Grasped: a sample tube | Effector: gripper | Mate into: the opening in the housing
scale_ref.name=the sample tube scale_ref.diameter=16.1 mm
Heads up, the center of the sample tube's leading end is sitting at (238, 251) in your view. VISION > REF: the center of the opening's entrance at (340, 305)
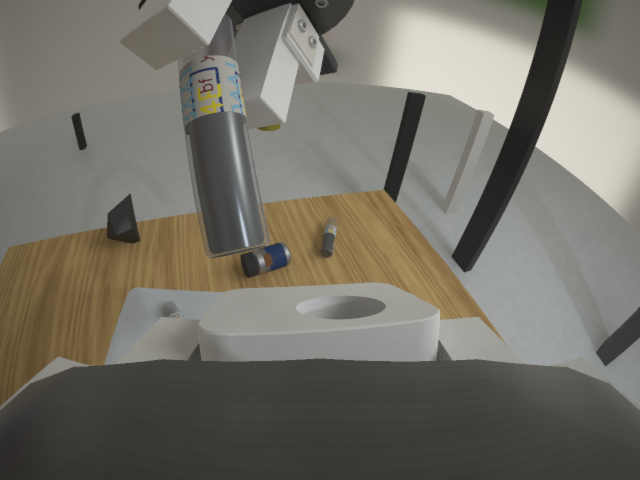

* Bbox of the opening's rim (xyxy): [296, 295, 385, 319]
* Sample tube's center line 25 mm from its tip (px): (219, 151)
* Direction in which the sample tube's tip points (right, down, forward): [0.21, 0.98, 0.06]
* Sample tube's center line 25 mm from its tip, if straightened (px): (237, 148)
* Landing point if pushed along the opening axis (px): (241, 295)
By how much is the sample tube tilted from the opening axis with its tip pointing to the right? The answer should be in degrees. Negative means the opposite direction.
11
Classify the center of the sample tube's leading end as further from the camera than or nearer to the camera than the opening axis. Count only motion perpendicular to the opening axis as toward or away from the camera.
Further
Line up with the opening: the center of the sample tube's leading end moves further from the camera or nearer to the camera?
Nearer
